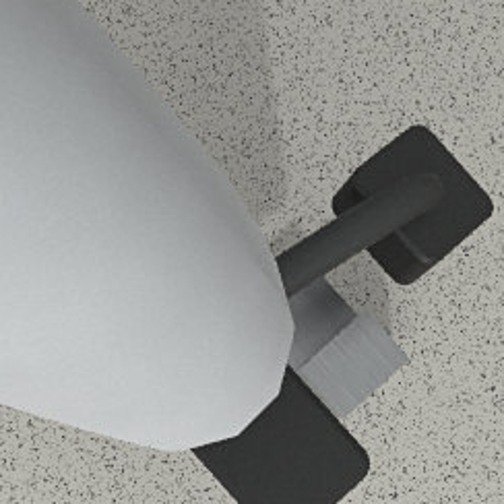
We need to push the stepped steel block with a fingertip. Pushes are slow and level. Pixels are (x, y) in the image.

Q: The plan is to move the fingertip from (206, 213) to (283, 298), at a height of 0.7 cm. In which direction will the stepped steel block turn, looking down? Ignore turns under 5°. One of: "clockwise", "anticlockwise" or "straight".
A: straight
